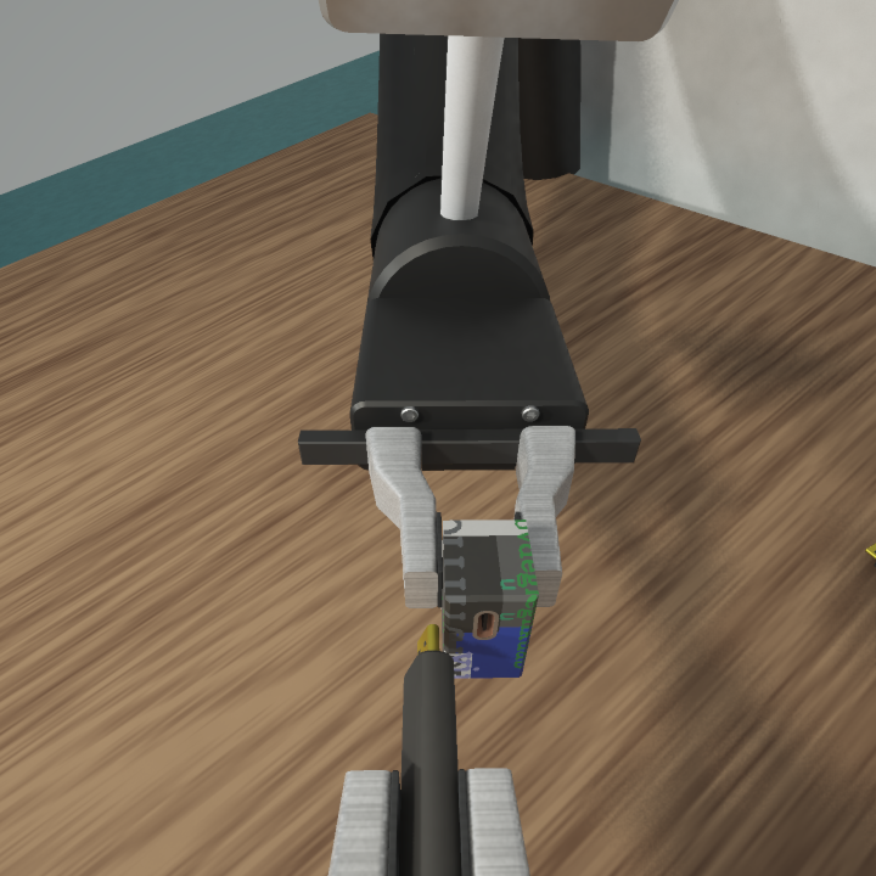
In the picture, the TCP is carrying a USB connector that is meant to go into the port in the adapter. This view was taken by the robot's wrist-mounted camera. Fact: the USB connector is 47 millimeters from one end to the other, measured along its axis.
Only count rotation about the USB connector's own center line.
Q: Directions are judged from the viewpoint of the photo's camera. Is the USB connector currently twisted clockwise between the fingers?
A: yes

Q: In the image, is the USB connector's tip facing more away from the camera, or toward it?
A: away

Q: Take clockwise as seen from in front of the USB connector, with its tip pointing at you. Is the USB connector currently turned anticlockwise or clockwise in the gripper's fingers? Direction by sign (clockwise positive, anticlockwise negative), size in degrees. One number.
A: -19
